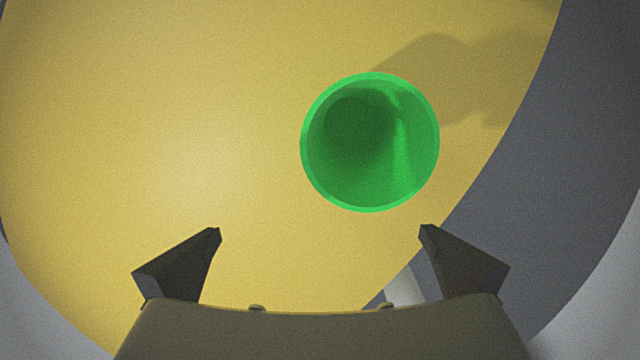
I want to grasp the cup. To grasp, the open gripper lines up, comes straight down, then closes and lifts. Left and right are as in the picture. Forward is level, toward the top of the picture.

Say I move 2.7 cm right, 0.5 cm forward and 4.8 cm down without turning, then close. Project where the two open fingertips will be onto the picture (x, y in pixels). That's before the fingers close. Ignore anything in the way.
(282, 189) and (429, 186)

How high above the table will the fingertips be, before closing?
6.6 cm

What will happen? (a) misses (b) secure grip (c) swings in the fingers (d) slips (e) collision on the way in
d

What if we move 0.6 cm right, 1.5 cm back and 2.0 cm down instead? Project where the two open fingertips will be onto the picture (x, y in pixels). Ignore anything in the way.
(246, 237) and (412, 233)

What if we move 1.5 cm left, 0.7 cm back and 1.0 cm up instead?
(192, 253) and (394, 254)
